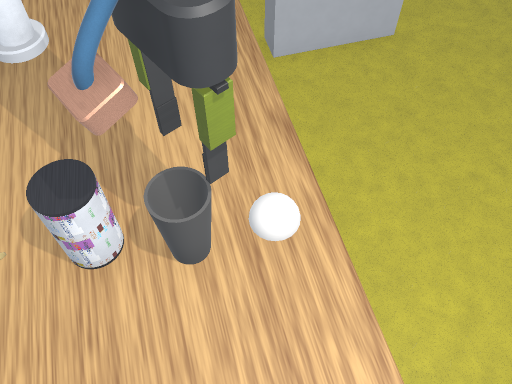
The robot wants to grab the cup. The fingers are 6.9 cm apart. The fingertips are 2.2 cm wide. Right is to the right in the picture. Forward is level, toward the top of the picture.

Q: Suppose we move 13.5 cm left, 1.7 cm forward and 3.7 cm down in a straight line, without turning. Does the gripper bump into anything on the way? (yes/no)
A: yes
